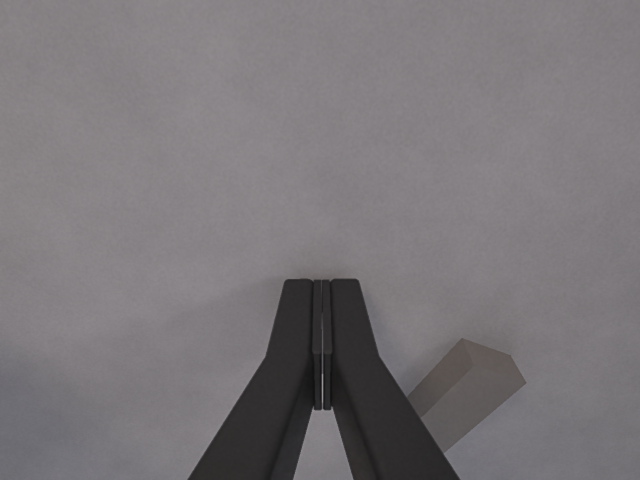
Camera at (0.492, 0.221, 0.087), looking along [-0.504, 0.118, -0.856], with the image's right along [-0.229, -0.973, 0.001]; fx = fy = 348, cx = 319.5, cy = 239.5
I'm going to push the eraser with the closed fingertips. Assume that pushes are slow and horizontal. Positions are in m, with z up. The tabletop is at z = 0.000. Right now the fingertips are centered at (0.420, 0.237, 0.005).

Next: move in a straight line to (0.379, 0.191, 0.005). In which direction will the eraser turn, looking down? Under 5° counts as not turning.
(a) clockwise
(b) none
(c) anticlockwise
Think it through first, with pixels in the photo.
The push goes from (321, 307) to (473, 368).
In the photo, it goes mostly right.
The center of mass is at (447, 403).
The push's line passes above the center of mass.
Pushing right, above the center of mass, turns it clockwise.
Answer: a

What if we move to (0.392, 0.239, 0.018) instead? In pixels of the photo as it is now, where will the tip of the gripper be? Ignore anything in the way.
(335, 399)

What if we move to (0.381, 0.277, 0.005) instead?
(242, 399)

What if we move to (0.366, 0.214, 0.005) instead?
(413, 399)
